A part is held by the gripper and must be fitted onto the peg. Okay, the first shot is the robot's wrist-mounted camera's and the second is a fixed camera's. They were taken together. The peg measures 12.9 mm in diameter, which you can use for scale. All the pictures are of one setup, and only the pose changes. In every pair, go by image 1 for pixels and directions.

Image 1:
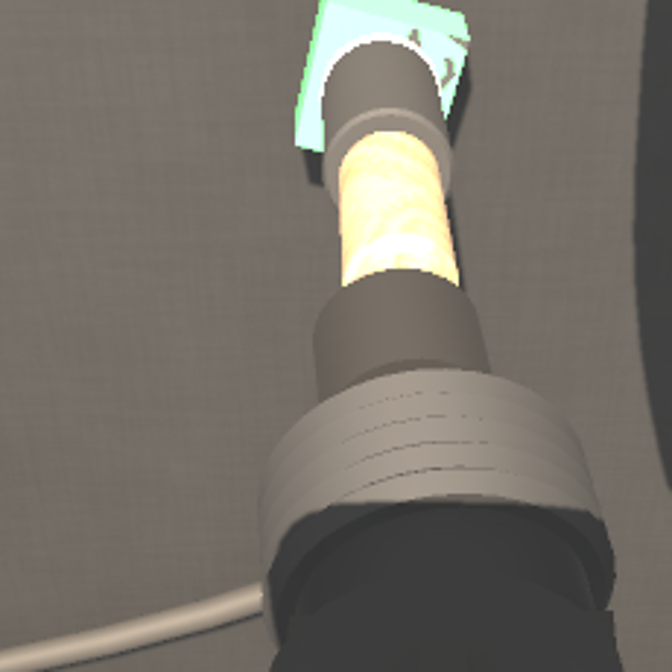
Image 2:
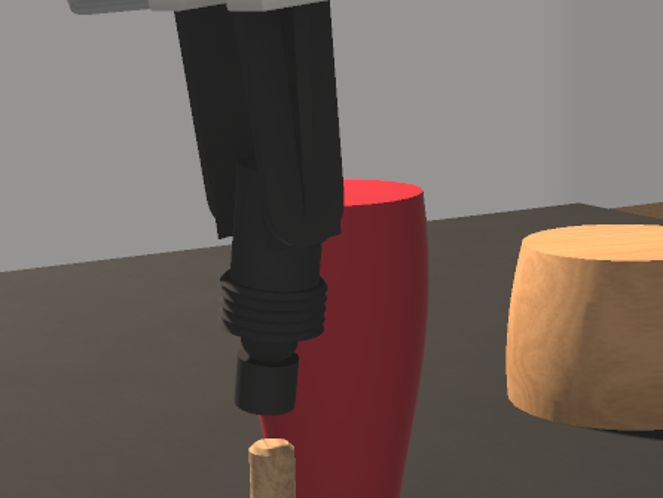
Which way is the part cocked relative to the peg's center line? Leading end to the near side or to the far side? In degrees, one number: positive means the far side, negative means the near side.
-8
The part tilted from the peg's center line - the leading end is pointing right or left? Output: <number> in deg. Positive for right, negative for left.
-2
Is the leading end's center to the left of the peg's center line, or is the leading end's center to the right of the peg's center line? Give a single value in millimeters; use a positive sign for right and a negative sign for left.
-1
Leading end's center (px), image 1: [396, 337]
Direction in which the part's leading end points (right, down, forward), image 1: [-0.10, -0.74, 0.67]

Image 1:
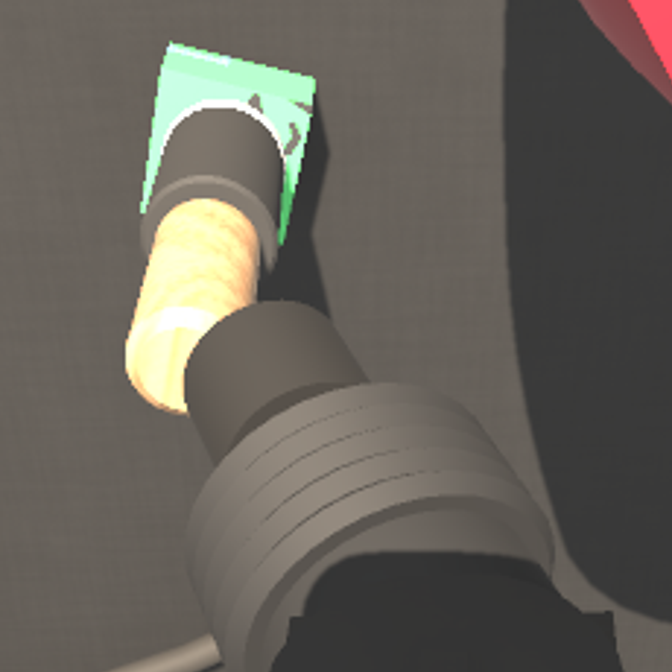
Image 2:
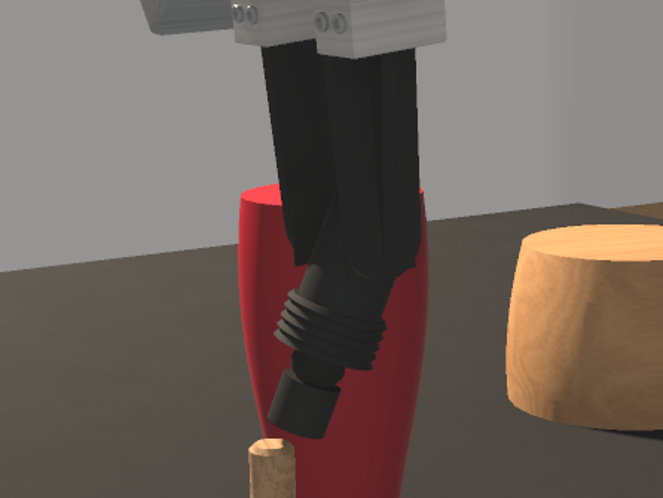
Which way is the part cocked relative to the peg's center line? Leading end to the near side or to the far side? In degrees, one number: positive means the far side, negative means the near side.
-3
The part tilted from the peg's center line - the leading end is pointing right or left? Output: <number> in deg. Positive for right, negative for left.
-21
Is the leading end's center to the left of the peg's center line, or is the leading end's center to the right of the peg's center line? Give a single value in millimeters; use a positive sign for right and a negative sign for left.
8
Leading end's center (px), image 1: [263, 372]
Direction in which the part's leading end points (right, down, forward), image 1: [-0.37, -0.66, 0.65]

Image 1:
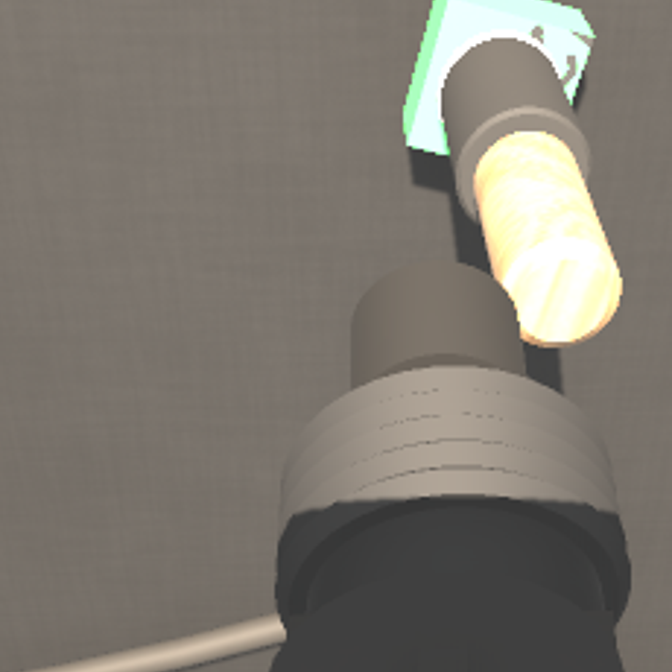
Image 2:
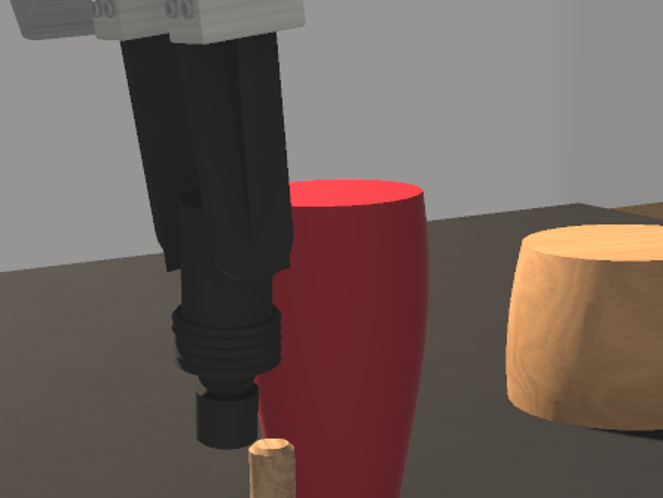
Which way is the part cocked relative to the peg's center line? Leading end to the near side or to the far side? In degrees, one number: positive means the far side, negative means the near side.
-8
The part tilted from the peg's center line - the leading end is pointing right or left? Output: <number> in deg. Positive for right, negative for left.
3
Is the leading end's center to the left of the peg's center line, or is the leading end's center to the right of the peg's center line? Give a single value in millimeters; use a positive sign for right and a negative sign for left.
-13
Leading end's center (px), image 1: [434, 330]
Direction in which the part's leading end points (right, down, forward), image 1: [-0.02, -0.75, 0.66]
